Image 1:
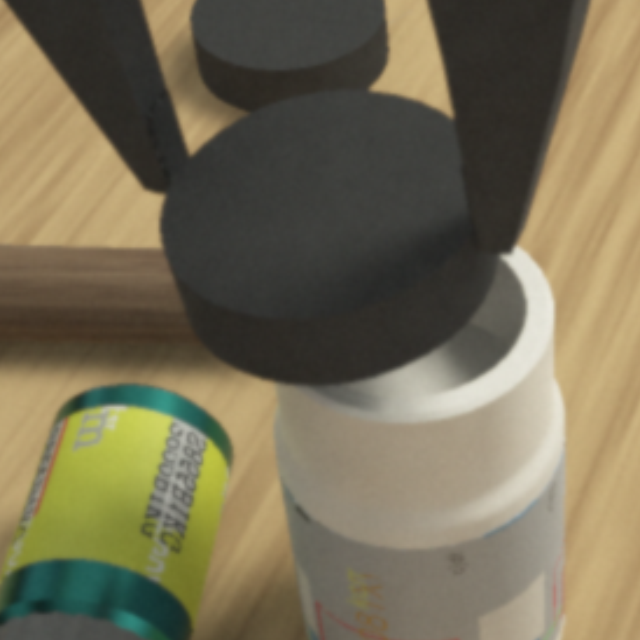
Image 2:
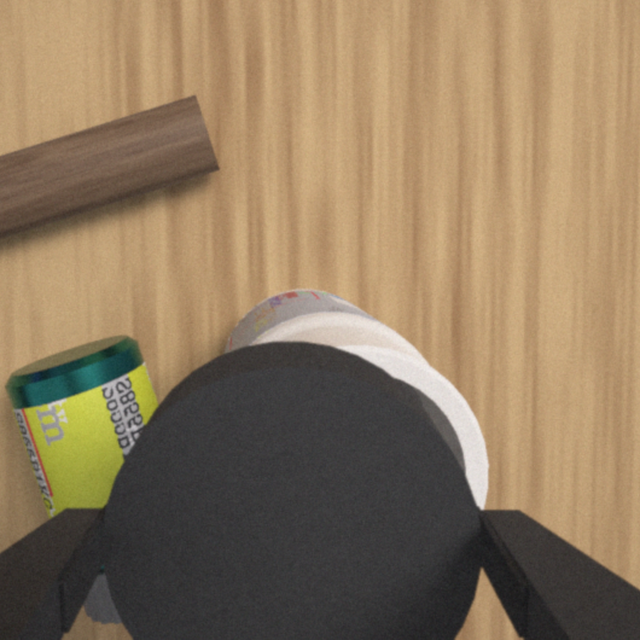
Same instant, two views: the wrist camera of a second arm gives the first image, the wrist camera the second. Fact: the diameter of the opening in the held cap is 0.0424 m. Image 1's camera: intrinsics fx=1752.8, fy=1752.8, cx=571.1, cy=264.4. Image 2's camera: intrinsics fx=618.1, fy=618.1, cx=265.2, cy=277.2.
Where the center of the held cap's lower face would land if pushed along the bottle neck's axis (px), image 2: (286, 482)
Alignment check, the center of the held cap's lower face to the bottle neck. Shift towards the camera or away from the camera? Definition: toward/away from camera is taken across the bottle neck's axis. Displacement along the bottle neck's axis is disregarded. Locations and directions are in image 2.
Away
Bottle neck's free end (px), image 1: (409, 309)
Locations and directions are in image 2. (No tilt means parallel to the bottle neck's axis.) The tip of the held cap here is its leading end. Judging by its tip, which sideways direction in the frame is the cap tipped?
Right
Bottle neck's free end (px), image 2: (355, 481)
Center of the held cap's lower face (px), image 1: (341, 266)
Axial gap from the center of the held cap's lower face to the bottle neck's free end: 5.1 mm
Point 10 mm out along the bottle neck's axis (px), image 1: (405, 259)
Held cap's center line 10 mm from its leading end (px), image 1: (328, 216)
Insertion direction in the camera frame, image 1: [0.00, 0.72, 0.70]
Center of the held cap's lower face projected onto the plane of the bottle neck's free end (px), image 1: (344, 292)
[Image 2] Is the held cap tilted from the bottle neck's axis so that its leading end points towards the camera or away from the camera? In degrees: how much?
Towards, 2°
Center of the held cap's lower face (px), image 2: (289, 497)
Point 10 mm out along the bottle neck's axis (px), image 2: (369, 512)
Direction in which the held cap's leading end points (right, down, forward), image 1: [0.09, 0.70, 0.71]
